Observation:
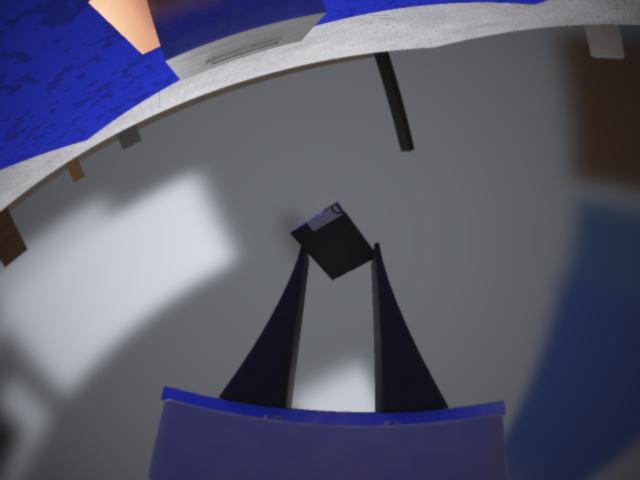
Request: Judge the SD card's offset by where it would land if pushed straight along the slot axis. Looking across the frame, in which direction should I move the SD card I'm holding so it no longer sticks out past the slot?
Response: To the left.
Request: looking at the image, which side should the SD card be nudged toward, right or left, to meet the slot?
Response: left
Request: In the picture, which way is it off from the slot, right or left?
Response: right
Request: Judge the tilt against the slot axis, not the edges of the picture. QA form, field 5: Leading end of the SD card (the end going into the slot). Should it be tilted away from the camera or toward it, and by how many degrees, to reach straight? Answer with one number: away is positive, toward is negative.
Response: 2°
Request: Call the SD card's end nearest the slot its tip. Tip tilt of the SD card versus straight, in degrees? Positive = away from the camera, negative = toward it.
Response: -2°
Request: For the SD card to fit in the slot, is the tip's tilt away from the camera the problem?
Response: No
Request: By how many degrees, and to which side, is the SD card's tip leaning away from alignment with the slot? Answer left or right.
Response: 18 degrees, left
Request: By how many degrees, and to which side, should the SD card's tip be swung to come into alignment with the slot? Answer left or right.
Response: 18 degrees, right
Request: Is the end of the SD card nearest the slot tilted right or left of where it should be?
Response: left
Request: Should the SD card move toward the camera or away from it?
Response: toward
